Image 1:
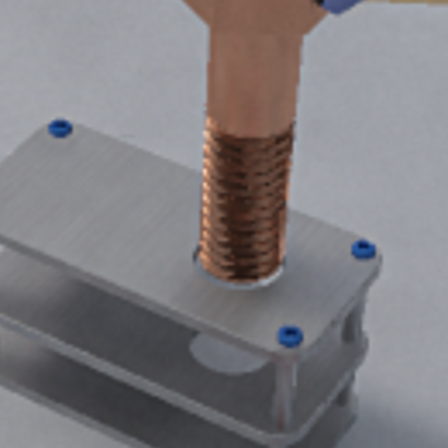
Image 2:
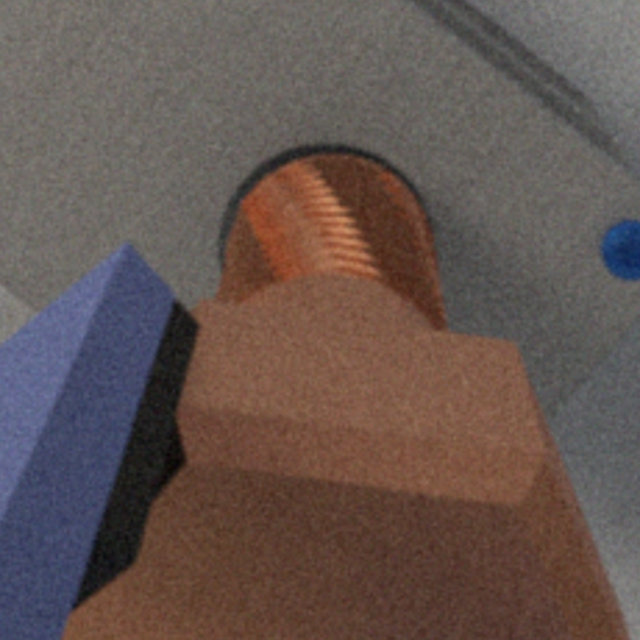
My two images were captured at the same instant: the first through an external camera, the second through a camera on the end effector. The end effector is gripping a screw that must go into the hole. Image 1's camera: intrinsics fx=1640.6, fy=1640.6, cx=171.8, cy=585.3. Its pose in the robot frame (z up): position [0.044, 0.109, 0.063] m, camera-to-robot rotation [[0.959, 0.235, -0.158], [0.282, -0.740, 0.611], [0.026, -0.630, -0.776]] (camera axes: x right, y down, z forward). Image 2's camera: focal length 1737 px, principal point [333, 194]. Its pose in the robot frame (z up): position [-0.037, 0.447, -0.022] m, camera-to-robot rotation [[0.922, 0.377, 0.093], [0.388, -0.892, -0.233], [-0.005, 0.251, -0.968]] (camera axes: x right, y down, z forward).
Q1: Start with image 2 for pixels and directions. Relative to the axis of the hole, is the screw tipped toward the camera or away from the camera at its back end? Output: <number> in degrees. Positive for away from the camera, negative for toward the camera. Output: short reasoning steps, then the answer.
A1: Tip at [332, 249]
50 mm back along its center line: [324, 448]
If it were straight, that would be at [328, 452]
The difference has a component of 3.2 px toward the camera
At about 13.46 px/mm, that's 3.2 / 13.46 = 0.2 mm
Its back end leans asin(0.2 / 50) = 0° that way
=> 0

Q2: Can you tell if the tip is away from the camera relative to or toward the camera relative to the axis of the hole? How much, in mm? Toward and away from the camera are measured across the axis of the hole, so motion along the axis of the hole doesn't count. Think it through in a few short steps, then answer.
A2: Image 2: tip at [332, 249], hole at [326, 248]
Image 1: tip at [240, 258], hole at [238, 259]
Let g be the gap along the axis, d the offset away from image 2's camera, and s the offset to the right in image 2
s ≈ 0.5 mm
In image 2 it looks 0.0 mm out along the axis: 0.28 g + 0.96 d - 0.01 s = 0.0
In image 1 it looks 0.3 mm out along the axis: 0.77 g - 0.63 d + 0.1 s = 0.3
Solving: g = 0.3 mm, d = -0.1 mm
=> Toward, 0.1 mm

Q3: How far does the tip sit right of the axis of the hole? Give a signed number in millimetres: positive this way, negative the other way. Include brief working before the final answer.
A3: Tip at [332, 249], hole at [326, 248]
Gap along the axis ≈ 0.2 mm
Pushed straight in, it lands at [332, 248]
Its miss has a component of 5.6 px right
Scale that way ≈ 10.29 px/mm
Offset = 5.6 / 10.29 = 0.5 mm
=> 0.5

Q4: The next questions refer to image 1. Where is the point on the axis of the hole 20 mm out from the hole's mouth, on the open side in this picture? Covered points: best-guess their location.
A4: [243, 189]

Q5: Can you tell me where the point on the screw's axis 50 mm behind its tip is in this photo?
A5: [253, 70]

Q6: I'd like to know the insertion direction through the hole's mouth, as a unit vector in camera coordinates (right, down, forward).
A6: [-0.03, 0.63, 0.78]

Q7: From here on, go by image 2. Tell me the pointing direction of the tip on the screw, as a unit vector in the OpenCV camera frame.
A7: [0.01, -0.25, 0.97]

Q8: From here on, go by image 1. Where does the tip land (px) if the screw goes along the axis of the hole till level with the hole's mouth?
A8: [240, 259]
